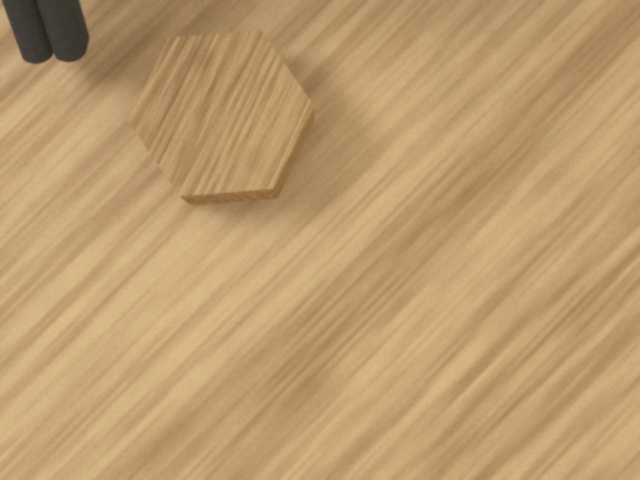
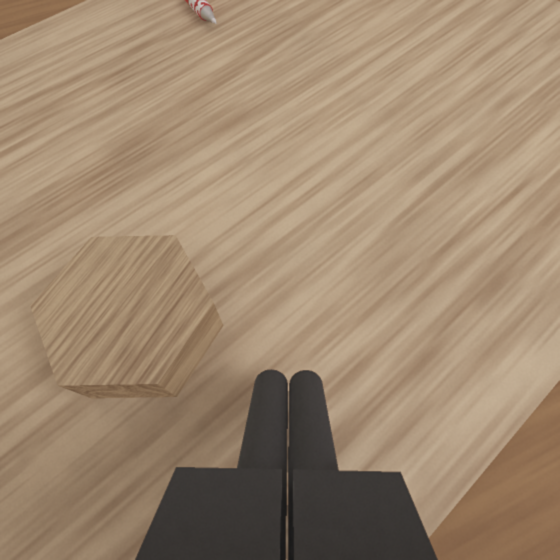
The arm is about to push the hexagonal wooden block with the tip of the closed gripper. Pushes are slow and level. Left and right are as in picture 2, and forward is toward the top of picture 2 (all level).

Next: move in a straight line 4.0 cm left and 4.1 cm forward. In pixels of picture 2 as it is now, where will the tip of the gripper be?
(185, 288)

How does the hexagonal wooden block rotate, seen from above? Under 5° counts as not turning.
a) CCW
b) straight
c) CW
a
